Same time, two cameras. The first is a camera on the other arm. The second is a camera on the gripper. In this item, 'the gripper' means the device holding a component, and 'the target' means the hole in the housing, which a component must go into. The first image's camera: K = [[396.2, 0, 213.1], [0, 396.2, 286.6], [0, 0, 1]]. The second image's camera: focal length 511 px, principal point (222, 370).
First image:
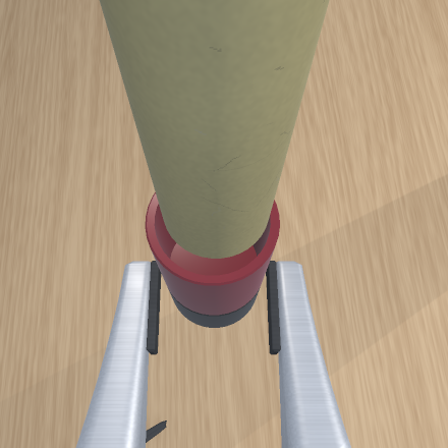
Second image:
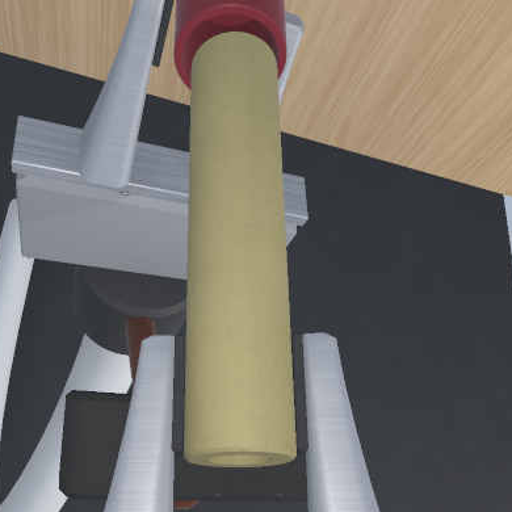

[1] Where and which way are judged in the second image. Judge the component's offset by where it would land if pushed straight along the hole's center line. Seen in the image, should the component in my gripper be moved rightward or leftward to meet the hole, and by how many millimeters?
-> Leftward, 1 mm

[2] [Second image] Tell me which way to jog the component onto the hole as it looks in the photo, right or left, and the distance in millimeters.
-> Left, 1 millimeter

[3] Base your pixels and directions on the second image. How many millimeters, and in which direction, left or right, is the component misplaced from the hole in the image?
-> 1 mm, right
